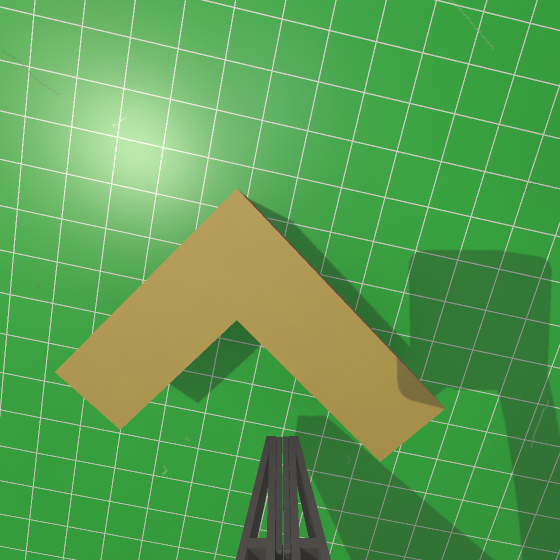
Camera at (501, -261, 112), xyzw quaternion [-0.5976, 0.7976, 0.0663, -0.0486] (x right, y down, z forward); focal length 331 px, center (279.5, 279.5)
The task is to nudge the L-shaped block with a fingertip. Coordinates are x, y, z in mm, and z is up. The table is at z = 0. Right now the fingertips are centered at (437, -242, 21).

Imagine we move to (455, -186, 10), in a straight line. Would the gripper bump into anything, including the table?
No.

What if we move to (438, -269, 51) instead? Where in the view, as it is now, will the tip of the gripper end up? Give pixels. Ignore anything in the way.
(403, 505)

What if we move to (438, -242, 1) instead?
(281, 409)

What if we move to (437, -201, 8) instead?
(169, 452)
